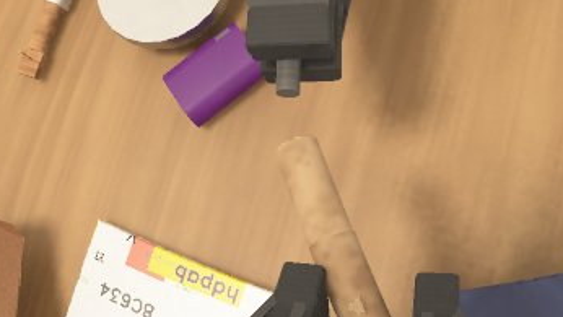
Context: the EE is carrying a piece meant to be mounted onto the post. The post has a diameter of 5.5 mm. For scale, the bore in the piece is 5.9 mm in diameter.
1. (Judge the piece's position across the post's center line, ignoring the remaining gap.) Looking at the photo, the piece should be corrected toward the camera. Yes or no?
No
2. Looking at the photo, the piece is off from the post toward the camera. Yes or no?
Yes
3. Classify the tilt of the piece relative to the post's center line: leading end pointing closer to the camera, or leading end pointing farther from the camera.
farther
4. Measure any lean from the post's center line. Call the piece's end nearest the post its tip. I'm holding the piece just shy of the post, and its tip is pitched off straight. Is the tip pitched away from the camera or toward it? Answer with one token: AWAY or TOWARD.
AWAY
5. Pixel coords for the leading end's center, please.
[295, 145]
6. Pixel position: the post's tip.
[287, 93]
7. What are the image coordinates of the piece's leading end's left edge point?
[274, 152]
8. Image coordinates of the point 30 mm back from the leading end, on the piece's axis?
[346, 276]
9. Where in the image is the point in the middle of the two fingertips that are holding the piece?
[371, 301]
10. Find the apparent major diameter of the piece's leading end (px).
45 px
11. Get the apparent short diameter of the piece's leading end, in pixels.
16 px
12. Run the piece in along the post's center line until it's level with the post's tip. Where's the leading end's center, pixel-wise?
[296, 90]
